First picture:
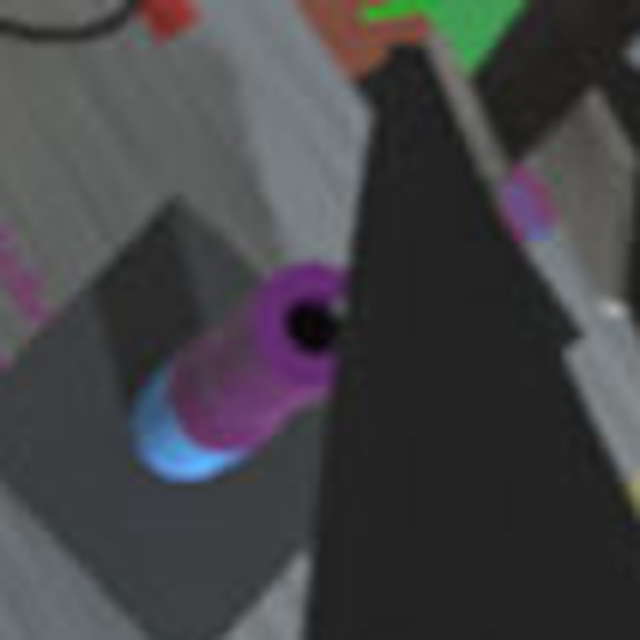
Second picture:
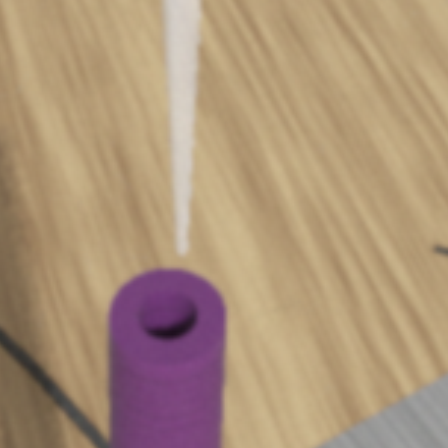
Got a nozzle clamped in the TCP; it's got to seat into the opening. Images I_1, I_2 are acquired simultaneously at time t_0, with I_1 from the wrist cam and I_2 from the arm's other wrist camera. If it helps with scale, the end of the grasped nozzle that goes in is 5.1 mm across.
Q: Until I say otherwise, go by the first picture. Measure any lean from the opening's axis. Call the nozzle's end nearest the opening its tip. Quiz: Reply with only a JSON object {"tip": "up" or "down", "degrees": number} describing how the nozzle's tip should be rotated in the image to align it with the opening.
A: {"tip": "up", "degrees": 3}
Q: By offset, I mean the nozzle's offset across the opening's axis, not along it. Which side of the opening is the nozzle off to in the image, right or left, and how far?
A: Right, 1 mm
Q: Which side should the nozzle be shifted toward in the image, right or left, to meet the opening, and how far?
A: Left, 1 mm
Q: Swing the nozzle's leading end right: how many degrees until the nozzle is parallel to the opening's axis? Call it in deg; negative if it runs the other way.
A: -1
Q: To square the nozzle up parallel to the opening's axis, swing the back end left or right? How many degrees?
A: 1° right
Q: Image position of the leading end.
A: (340, 306)
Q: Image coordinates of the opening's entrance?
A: (314, 324)
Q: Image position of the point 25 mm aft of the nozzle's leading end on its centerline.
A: (383, 255)
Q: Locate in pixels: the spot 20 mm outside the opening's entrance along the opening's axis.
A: (348, 298)
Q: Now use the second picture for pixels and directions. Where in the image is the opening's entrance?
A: (167, 315)
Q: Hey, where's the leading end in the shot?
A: (181, 251)
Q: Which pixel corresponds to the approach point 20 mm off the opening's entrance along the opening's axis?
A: (170, 171)
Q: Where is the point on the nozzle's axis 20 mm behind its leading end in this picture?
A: (181, 94)
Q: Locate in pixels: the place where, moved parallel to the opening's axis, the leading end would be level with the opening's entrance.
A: (180, 309)
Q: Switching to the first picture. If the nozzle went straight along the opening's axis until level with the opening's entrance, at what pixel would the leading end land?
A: (326, 317)
